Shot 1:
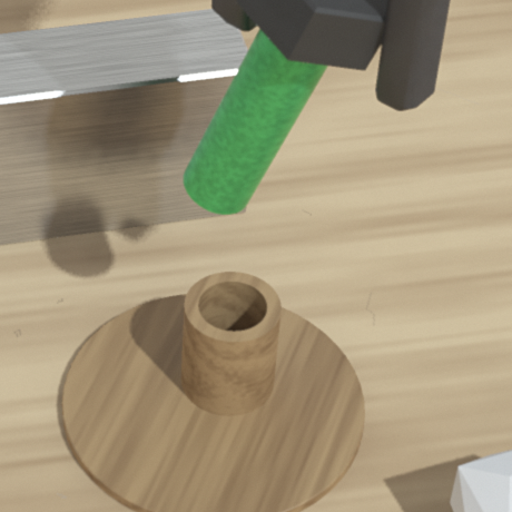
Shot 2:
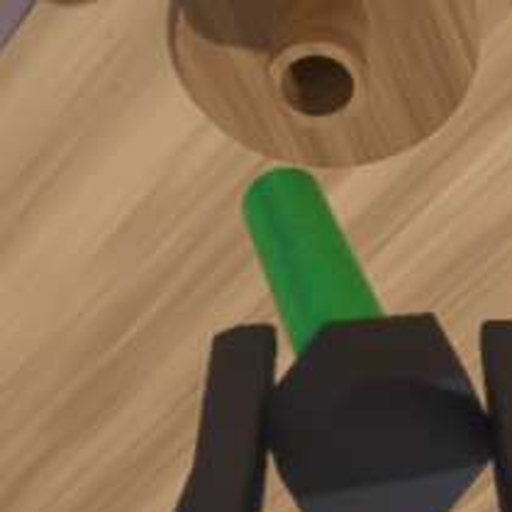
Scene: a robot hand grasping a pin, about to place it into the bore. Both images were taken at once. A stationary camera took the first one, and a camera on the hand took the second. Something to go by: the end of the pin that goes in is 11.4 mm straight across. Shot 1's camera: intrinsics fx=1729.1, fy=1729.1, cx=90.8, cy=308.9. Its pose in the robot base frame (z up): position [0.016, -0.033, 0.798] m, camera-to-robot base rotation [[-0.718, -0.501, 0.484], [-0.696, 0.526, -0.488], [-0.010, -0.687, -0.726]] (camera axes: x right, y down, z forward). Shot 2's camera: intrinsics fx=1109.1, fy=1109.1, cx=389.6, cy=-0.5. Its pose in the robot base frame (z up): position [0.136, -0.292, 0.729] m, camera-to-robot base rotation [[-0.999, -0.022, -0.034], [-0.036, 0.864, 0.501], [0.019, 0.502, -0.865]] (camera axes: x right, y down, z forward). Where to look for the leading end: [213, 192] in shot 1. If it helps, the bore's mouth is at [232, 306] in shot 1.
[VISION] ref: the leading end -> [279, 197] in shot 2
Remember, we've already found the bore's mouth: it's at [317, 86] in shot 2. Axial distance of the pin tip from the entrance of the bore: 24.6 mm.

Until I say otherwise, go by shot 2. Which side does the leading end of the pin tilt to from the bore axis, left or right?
Left

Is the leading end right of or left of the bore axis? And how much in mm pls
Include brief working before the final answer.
Leading end at [279, 197], bore at [317, 86]
Gap along the axis ≈ 24.6 mm
Pushed straight in, it lands at [290, 94]
Its miss has a component of 25.9 px left
Scale that way ≈ 6.38 px/mm
Offset = 25.9 / 6.38 = 4.1 mm
Answer: Left, 4.1 mm

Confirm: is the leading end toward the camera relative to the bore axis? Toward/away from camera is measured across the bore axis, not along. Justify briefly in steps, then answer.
Shot 2: leading end at [279, 197], bore at [317, 86]
Shot 1: leading end at [213, 192], bore at [232, 306]
Let g be the gap along the axis, d the offset away from shot 2's camera, and s the offset to the right in shot 2
s ≈ -4.1 mm
In shot 2 it looks 15.6 mm out along the axis: 0.57 g + 0.82 d + 0.02 s = 15.6
In shot 1 it looks 17.9 mm out along the axis: 0.69 g - 0.54 d - 0.49 s = 17.9
Solving: g = 24.6 mm, d = 2.0 mm
Answer: No

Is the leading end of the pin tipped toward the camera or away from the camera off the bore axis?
Away
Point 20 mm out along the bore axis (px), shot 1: [238, 220]
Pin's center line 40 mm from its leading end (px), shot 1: [311, 15]
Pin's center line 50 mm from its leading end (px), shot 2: [394, 461]
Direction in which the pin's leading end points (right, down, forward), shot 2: [-0.31, -0.37, 0.88]
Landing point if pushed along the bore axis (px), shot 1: [207, 299]

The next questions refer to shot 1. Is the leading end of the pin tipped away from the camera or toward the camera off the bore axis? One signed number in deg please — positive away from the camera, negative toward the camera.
5

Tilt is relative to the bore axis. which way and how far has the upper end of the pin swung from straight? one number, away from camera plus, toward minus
-5°
